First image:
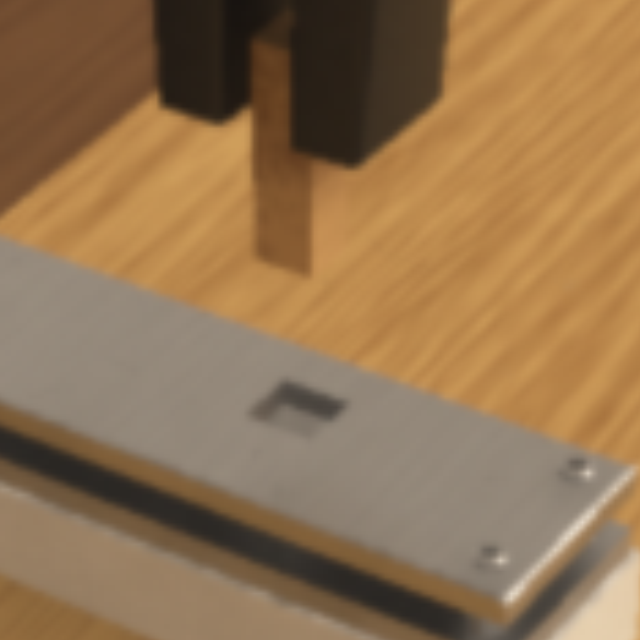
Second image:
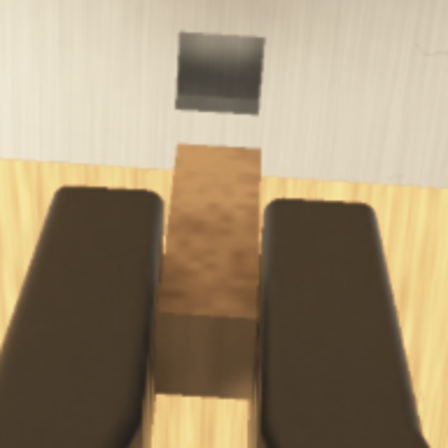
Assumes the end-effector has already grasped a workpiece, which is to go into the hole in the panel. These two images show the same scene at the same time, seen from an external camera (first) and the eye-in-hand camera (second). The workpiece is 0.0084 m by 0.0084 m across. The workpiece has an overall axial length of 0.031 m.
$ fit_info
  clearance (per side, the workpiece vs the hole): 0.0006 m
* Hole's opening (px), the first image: (297, 409)
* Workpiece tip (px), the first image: (301, 252)
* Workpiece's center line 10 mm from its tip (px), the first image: (300, 184)
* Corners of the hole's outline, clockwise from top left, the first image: (244, 415), (285, 379), (350, 403), (310, 440)
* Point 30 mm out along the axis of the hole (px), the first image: (301, 205)
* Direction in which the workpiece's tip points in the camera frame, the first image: [0.06, 0.88, 0.48]
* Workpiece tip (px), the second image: (216, 183)
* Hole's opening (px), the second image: (219, 74)
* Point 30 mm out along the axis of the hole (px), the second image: (210, 214)
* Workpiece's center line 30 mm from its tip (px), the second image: (205, 347)
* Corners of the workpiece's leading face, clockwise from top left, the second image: (177, 143), (261, 148), (255, 222), (173, 217)
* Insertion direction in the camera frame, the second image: [0.06, -0.62, 0.78]
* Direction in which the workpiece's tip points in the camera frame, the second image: [0.06, -0.58, 0.81]
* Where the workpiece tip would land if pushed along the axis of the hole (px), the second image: (223, 81)
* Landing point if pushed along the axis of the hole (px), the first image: (298, 405)
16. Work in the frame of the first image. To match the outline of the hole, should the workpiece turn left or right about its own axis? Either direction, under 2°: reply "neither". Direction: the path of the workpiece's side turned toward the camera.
neither
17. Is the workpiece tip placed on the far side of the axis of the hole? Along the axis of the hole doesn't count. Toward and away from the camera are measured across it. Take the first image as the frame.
Yes
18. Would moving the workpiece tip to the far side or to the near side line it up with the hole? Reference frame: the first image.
Near side
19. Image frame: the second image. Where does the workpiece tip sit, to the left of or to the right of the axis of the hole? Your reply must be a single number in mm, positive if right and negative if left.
0
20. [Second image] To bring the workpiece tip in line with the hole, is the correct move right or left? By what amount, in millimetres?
0 mm
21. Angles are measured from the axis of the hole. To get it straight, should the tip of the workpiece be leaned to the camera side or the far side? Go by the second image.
Lean it 3° to the camera side.
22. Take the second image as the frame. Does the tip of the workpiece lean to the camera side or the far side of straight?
It leans to the far side, by 3°.
